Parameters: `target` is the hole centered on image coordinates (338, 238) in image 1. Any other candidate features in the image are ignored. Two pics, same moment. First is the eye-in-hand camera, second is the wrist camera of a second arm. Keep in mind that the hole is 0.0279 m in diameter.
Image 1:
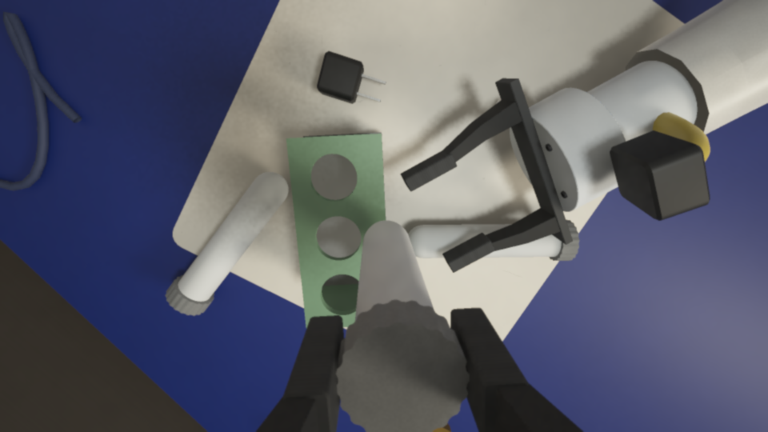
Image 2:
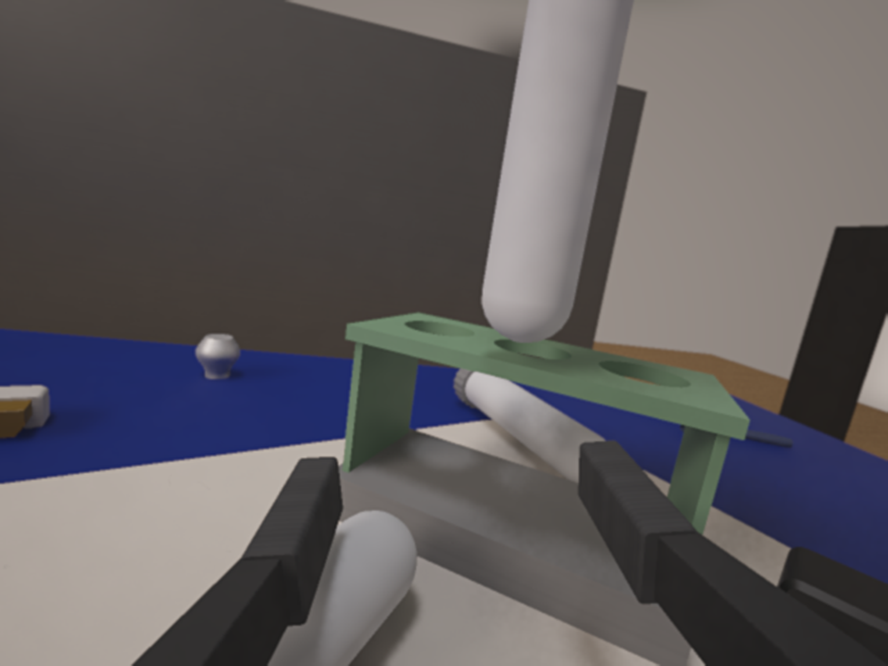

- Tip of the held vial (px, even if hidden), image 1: (385, 237)
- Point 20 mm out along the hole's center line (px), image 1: (334, 248)
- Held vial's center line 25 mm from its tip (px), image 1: (387, 250)
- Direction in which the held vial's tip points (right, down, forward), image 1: [-0.03, -0.22, 0.98]
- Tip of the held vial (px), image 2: (519, 340)
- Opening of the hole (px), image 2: (532, 348)
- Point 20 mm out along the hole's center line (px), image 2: (542, 293)
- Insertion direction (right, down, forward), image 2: [-0.14, 0.97, 0.18]
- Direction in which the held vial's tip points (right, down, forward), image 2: [-0.14, 0.97, 0.18]
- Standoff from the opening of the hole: 7.0 mm
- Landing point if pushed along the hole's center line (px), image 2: (515, 363)
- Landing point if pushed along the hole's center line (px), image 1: (385, 234)

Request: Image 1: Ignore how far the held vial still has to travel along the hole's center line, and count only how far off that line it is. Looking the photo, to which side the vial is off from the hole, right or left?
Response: Right

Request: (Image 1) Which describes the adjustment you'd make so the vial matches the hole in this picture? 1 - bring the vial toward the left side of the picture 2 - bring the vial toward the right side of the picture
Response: 1

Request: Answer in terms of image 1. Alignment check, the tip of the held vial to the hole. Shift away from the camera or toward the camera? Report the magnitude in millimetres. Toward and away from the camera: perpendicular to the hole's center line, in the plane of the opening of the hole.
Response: 6.3 mm away

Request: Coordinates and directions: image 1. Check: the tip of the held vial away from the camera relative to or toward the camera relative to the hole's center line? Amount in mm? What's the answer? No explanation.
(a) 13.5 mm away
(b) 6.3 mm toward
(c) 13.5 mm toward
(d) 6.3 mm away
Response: b

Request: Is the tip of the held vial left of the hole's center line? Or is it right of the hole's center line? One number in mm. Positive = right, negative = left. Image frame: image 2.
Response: -4.4
